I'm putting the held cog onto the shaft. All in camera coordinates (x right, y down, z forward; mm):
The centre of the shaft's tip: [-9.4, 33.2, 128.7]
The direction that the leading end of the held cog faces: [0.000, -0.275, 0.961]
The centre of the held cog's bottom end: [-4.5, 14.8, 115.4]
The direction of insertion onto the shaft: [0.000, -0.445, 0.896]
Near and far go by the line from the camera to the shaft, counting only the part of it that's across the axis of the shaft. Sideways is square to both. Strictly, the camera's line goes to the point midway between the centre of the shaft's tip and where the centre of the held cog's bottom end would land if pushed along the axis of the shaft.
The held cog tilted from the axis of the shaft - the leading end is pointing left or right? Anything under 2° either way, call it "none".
none

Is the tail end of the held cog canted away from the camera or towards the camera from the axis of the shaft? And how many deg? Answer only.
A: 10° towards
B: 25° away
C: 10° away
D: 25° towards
A

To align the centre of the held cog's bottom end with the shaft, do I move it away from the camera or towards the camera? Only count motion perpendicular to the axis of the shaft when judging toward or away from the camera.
Away

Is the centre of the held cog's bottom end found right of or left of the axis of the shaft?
Right
